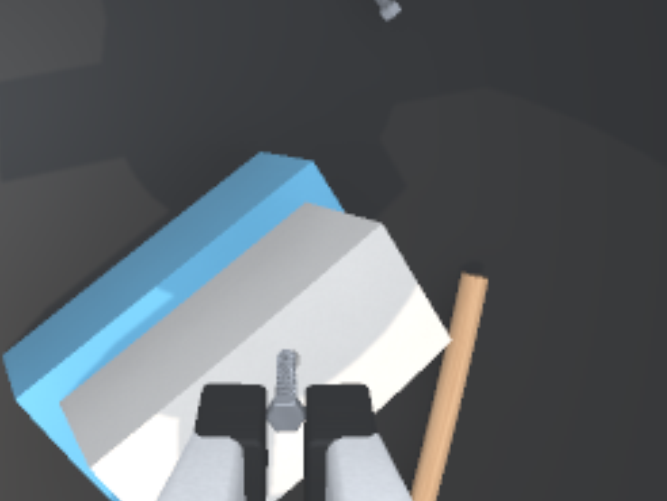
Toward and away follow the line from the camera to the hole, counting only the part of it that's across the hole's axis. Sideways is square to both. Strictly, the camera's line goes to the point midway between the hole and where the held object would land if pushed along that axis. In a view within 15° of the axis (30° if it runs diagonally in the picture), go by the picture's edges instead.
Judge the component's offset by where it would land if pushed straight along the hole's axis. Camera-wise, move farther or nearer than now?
Farther
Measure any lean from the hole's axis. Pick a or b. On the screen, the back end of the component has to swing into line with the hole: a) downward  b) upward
b
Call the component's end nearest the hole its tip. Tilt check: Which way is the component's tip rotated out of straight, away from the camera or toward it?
The tip is rotated 14.8° away from the camera.
